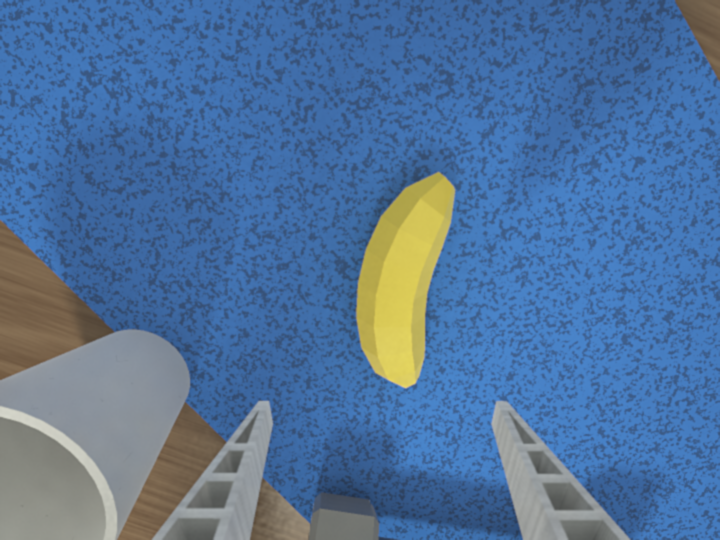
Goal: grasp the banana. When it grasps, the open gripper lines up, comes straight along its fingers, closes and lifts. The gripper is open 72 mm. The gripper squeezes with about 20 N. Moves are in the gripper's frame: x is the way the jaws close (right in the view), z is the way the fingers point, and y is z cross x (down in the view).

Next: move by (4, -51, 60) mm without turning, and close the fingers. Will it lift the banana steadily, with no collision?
No.
